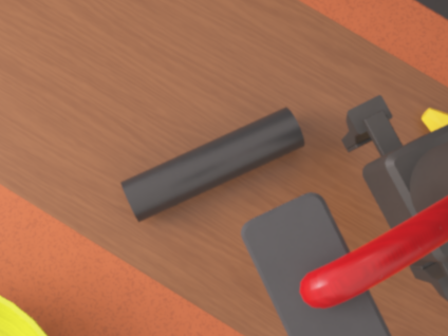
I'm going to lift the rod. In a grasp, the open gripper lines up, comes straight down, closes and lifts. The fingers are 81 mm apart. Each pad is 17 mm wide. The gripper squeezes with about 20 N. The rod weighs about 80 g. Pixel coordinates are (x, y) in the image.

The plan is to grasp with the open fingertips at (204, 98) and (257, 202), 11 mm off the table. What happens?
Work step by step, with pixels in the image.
Way in: clear.
The fingers overlap it by 19 mm from their tips.
Width at the pads: 29 mm
Once gripped, the pads press on it head-on.
Weight: about 80 g
Center of mass: (212, 164), 16 mm horizontally from the middle of where it's gripped
The pads can hold that.
Answer: It's held firmly, and lifts cleanly.
